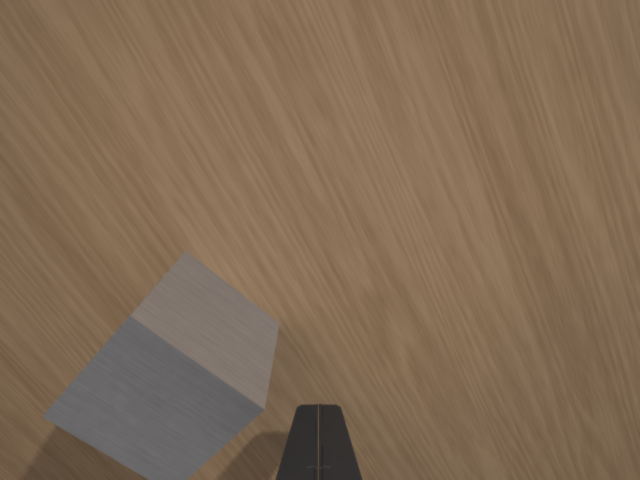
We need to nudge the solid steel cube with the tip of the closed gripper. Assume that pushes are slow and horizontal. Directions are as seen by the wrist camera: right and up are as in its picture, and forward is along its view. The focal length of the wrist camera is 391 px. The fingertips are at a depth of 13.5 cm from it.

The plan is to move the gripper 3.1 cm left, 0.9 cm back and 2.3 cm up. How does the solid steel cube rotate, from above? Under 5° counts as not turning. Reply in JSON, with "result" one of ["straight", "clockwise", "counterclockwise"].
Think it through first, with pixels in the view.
The push goes from (318, 409) to (222, 348).
In the view, it goes mostly left.
The center of mass is at (179, 362). Projected to the push's height, it's at (186, 348).
The push's line passes above the center of mass.
Pushing left, above the center of mass, turns it counterclockwise.
Answer: {"result": "counterclockwise"}

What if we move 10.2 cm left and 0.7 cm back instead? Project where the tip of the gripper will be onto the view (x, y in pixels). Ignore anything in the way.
(7, 418)

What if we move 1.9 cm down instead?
(318, 463)
